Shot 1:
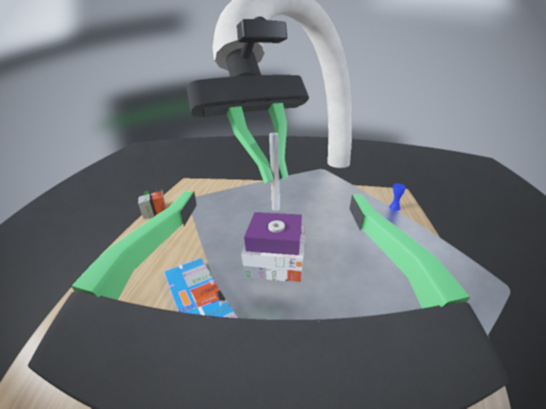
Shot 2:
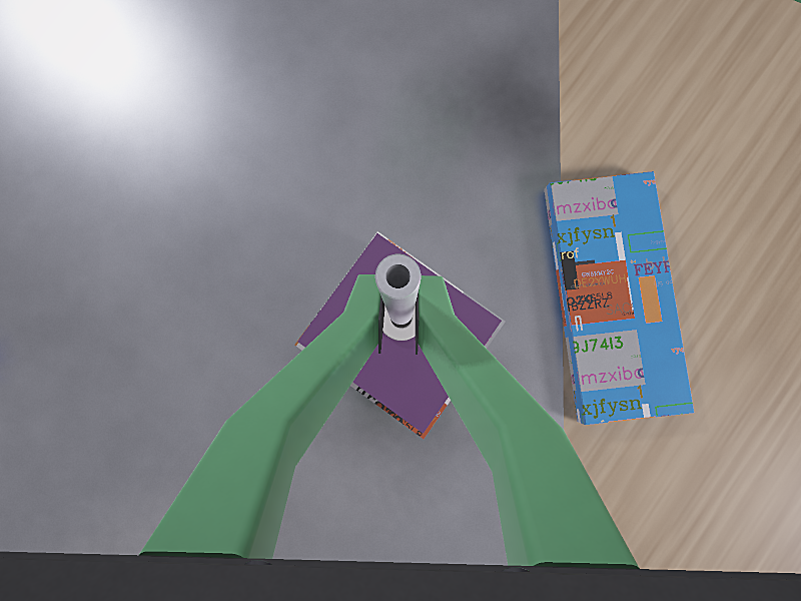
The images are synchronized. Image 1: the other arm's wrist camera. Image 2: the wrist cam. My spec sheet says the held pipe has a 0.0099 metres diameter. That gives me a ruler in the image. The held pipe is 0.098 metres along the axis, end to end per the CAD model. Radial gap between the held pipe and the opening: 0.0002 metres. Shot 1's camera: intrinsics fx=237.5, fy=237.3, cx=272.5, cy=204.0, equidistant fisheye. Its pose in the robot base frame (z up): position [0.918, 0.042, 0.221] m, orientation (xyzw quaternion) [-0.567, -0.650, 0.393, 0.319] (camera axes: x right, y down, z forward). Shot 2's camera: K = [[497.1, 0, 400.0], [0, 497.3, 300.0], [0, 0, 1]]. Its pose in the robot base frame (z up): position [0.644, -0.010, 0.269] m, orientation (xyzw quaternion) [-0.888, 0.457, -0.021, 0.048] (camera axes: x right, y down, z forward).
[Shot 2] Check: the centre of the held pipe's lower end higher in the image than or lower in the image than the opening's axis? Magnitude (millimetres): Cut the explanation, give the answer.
0.0 mm
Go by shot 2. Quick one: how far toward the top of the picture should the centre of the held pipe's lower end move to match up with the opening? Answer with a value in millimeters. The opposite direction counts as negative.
0.0
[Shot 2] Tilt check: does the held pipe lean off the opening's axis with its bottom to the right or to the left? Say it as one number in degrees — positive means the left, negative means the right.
0
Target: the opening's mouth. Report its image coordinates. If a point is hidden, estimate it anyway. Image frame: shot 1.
(276, 225)
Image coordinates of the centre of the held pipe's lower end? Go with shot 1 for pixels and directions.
(276, 208)
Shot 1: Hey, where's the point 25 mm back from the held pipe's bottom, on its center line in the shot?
(275, 191)
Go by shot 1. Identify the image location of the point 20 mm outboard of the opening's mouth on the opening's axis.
(276, 212)
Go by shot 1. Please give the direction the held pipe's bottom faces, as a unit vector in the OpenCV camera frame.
[0.03, 0.87, 0.49]
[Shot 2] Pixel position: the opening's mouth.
(401, 316)
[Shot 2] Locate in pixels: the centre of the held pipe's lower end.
(400, 312)
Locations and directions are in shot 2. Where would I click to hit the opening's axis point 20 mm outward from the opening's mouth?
(400, 313)
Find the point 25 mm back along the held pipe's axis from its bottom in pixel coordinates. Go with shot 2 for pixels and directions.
(400, 306)
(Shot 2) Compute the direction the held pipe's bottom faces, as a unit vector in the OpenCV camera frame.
[0.01, 0.10, 0.99]
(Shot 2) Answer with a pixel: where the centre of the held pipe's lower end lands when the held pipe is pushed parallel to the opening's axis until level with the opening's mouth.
(401, 316)
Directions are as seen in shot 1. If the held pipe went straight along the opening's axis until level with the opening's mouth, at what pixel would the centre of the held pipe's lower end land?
(276, 225)
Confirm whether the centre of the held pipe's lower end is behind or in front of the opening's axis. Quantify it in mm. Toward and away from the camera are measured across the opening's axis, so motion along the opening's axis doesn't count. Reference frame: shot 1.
0.0 mm
